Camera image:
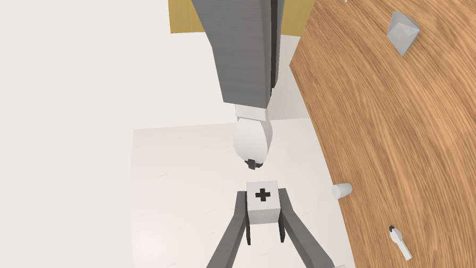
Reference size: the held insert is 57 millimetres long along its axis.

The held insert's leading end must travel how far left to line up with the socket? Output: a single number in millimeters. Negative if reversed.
-4
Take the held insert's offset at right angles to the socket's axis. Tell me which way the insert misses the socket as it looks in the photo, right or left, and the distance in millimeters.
Left, 4 millimeters
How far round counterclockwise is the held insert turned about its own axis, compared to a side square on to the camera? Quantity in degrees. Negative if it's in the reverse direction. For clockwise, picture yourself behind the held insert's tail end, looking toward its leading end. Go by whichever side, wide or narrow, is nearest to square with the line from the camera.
-19
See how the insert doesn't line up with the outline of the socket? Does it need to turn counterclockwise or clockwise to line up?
counterclockwise
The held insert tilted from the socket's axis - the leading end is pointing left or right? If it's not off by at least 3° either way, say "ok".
ok
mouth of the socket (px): x=262, y=194
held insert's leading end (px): x=254, y=165
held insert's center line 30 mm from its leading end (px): x=251, y=110
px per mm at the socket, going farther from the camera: 1.6
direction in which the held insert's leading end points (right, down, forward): [0.01, 0.74, 0.67]
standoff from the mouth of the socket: 27 mm
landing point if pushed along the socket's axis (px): x=256, y=194
